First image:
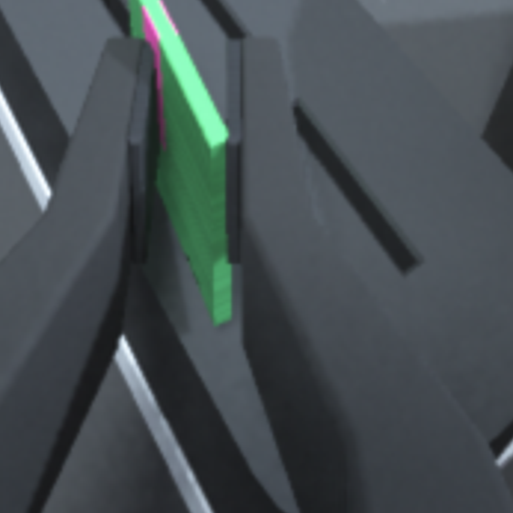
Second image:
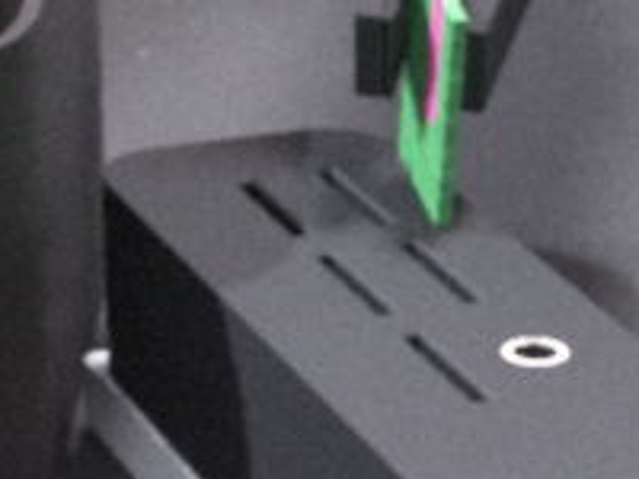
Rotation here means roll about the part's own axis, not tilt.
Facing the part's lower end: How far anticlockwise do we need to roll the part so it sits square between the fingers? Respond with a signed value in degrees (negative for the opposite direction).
25

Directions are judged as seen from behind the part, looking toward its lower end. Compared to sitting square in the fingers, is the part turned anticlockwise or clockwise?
anticlockwise

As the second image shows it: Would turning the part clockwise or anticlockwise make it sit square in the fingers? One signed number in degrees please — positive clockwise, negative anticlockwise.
25
